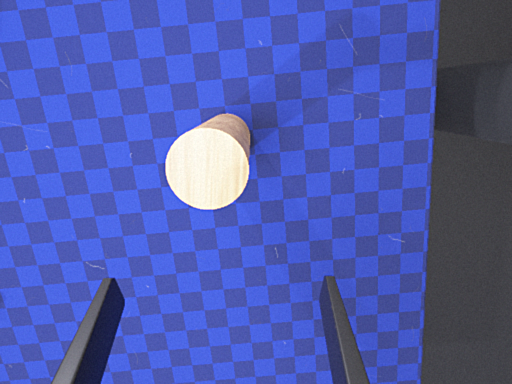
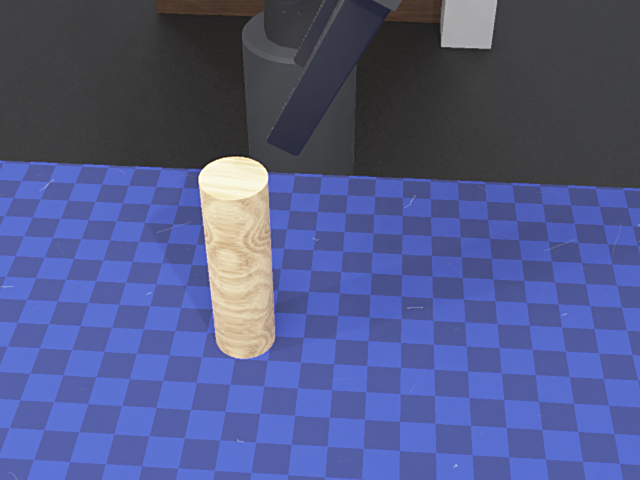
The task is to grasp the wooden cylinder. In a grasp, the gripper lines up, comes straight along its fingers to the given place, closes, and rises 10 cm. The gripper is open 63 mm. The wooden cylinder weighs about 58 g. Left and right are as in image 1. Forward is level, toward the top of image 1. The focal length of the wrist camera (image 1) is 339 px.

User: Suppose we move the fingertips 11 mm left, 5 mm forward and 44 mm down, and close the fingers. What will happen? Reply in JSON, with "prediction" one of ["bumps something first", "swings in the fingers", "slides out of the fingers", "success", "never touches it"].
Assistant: {"prediction": "never touches it"}
